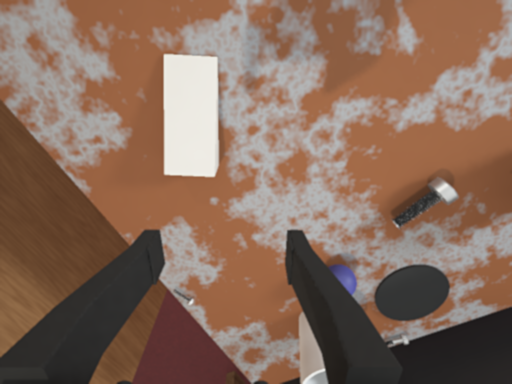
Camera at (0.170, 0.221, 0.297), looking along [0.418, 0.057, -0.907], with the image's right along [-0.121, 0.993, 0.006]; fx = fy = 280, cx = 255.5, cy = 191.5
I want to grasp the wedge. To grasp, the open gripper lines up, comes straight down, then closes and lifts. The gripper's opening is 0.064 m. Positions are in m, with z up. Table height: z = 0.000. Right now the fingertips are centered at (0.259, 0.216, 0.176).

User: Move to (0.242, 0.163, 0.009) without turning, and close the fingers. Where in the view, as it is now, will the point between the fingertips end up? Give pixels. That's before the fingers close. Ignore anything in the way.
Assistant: (190, 131)

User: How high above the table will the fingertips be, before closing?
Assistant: 0.009 m

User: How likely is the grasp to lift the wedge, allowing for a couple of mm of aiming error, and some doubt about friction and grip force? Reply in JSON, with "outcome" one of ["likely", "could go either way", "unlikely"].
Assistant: {"outcome": "likely"}

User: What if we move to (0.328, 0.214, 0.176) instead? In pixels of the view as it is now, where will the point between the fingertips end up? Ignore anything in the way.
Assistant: (214, 335)

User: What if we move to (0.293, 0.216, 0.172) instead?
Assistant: (220, 290)

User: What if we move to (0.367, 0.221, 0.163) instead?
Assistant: (222, 357)

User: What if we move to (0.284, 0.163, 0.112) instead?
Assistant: (160, 216)
